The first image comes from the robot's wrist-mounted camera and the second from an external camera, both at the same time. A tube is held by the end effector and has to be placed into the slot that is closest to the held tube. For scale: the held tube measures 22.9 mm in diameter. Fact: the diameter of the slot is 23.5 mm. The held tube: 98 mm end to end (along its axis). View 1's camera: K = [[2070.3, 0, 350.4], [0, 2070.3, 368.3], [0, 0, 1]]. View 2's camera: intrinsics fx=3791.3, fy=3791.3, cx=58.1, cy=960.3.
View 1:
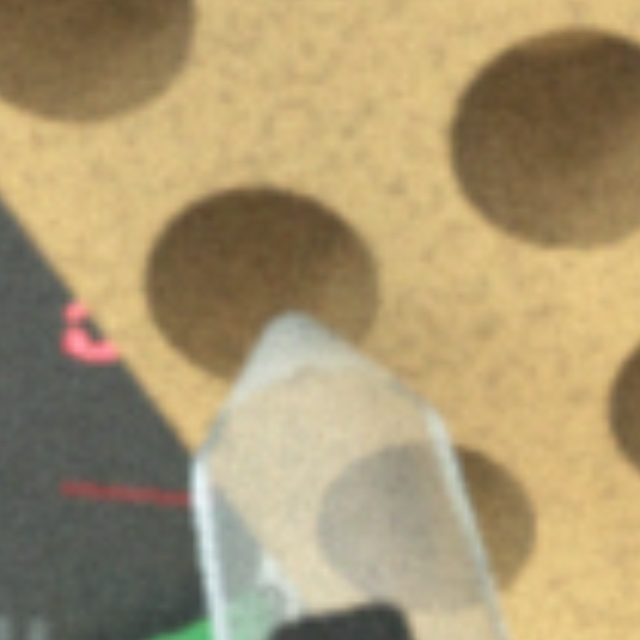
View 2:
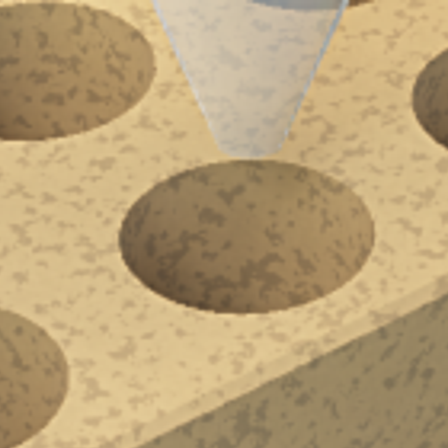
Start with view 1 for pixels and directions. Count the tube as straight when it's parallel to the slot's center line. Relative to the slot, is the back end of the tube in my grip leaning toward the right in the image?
Yes
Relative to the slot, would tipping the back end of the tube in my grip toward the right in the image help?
No
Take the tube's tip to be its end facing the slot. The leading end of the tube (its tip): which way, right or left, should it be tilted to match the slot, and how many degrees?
Right, 11.0°
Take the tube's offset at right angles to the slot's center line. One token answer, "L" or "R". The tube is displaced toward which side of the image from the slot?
R
